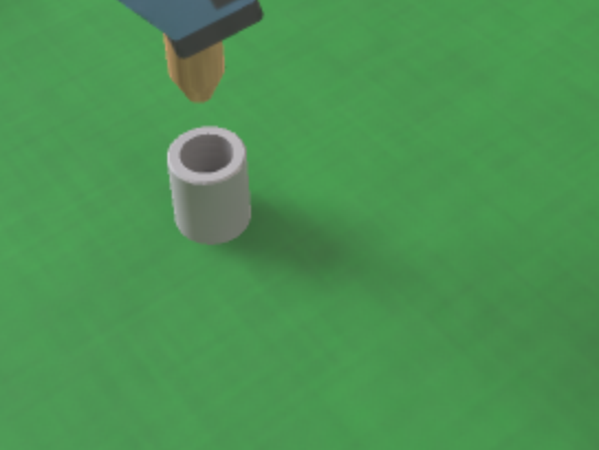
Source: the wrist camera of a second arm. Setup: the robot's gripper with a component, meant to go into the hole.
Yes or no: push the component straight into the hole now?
Yes. It's lined up and straight, so slide it straight in.
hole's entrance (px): (206, 153)
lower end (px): (199, 94)
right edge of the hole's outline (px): (233, 150)
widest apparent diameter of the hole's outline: 54 px
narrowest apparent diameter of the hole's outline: 39 px
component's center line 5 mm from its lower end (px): (197, 71)
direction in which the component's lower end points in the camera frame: [0.07, 0.78, 0.63]
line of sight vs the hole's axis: 44°
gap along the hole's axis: 14.2 mm
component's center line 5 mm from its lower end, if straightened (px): (197, 72)
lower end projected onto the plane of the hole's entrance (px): (206, 153)
